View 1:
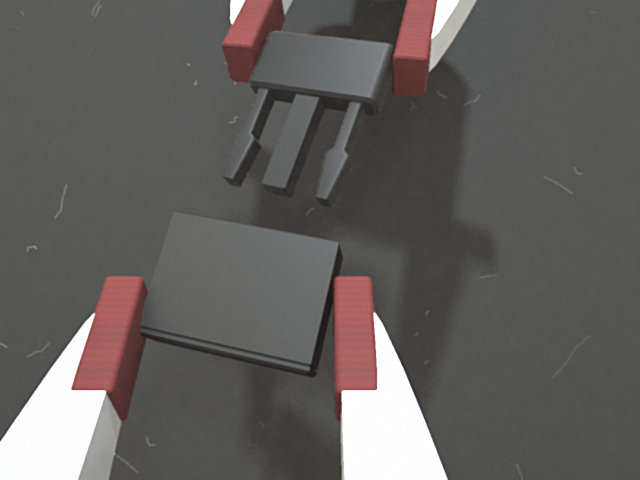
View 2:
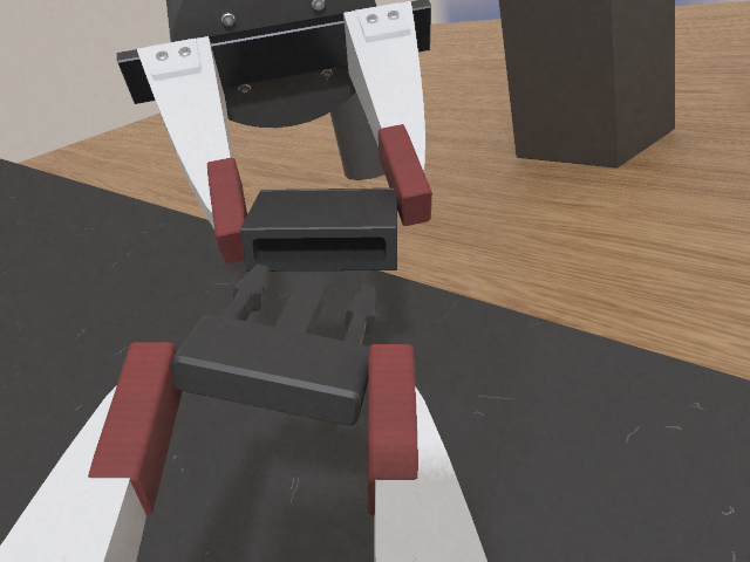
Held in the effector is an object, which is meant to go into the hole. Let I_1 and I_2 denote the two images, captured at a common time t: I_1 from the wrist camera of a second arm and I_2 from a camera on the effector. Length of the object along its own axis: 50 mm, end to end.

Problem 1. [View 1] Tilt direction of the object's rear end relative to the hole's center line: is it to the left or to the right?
Right
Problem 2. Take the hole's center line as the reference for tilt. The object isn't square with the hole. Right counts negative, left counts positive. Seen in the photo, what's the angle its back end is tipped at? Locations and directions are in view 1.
-5.6°
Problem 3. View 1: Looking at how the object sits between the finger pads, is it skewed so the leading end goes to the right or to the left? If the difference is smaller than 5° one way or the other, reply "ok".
Left
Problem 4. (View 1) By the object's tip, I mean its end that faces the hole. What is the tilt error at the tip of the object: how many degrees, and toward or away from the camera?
2.2° away from the camera
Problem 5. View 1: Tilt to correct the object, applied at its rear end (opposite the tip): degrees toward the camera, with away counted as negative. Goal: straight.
-2.2°
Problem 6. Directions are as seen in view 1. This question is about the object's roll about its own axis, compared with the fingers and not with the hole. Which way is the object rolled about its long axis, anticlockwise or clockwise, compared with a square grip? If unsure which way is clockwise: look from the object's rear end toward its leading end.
Clockwise
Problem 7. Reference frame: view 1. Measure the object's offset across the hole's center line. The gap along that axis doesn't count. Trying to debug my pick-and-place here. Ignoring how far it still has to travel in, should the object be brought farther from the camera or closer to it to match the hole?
Closer
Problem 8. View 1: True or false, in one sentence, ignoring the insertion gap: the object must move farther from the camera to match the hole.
False, it must not move farther from the camera.
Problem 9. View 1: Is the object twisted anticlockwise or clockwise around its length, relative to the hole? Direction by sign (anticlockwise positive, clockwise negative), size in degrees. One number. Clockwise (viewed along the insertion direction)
-9.9
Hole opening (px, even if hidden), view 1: (260, 233)
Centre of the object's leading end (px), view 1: (276, 191)
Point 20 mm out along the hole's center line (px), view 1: (278, 166)
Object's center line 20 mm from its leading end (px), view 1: (299, 129)
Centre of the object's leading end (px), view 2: (314, 285)
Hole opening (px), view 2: (319, 250)
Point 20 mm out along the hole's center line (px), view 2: (311, 282)
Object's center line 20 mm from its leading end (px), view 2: (297, 322)
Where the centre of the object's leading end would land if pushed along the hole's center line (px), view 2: (320, 263)
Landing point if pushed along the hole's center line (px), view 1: (263, 238)
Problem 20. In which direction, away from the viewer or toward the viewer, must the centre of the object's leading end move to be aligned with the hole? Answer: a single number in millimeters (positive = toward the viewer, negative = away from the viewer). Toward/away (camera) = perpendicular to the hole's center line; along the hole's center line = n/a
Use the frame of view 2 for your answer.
4.0
